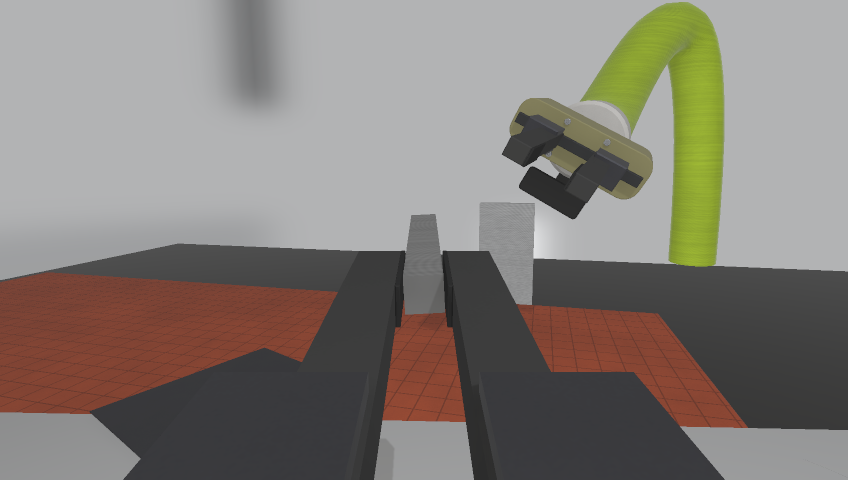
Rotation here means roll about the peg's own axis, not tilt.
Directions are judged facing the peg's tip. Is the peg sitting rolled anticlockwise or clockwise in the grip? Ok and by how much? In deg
3 degrees clockwise
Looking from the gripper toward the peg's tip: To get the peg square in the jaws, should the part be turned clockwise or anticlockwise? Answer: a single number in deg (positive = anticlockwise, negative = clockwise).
-3
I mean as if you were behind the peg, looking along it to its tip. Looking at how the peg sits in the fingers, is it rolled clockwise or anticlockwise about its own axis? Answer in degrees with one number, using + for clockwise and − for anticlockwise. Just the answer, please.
-3
